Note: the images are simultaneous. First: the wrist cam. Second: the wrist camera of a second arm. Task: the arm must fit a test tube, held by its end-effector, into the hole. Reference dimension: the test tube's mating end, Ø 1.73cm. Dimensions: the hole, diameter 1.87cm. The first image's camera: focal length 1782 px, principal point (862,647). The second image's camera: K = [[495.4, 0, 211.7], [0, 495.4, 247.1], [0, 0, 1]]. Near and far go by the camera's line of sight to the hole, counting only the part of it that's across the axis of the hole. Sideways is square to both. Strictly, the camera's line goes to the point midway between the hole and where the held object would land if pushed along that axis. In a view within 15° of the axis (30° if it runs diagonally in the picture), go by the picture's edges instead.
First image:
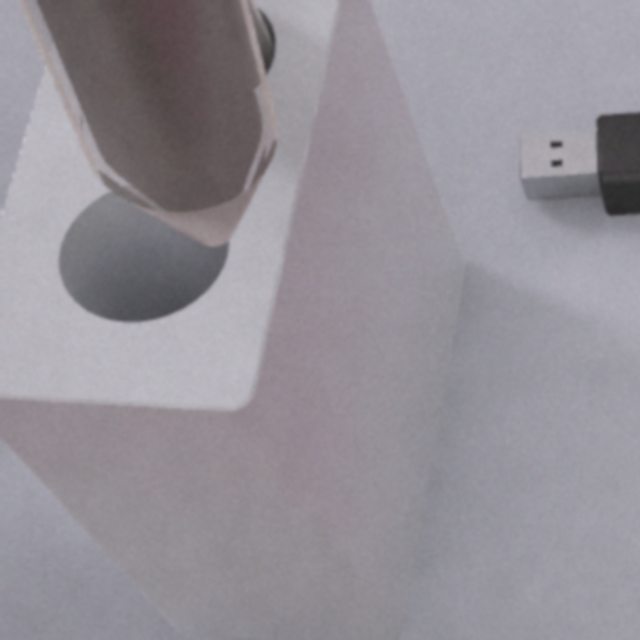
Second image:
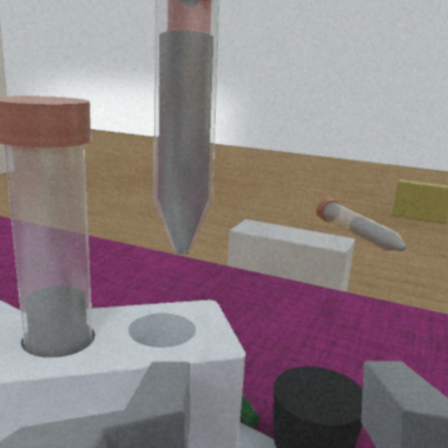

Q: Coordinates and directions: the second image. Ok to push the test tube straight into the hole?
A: Not yet. Swing the test tube's rear end 9° toward the camera, pivoting on its lower end. Move the test tube 5.1 mm left and 16.1 mm toward the camera. Then guide it straight in.
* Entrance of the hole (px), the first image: (144,250)
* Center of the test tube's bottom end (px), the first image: (213,227)
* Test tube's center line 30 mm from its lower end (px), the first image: (145,26)
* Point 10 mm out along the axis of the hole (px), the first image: (108,194)
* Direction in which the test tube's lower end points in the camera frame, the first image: [-0.15, 0.35, 0.93]
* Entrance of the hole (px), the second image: (162,329)
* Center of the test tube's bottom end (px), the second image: (181,252)
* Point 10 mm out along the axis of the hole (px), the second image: (162,296)
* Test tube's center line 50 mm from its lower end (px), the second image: (185,75)
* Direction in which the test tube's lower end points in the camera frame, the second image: [-0.03, 0.98, 0.21]
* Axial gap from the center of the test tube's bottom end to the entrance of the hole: 16.5 mm
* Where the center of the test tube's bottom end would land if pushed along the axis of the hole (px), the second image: (180,302)
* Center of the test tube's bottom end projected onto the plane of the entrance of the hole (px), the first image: (264,318)
